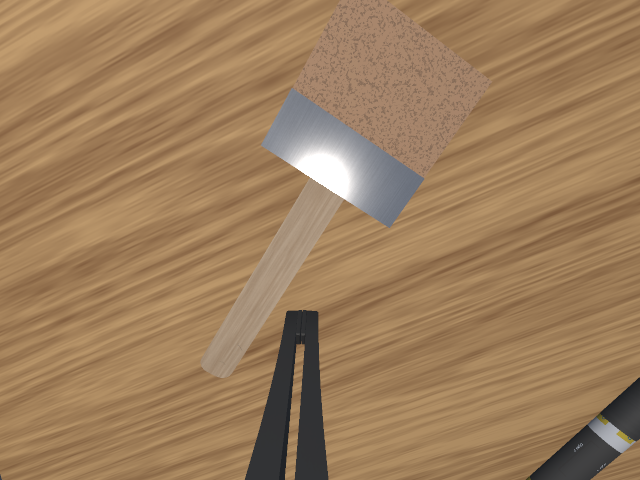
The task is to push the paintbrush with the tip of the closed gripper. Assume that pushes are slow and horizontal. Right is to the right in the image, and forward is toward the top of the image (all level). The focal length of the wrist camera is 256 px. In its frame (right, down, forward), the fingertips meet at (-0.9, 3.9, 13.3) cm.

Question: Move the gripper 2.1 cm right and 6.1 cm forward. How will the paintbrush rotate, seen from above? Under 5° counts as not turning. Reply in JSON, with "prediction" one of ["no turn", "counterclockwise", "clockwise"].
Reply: {"prediction": "no turn"}
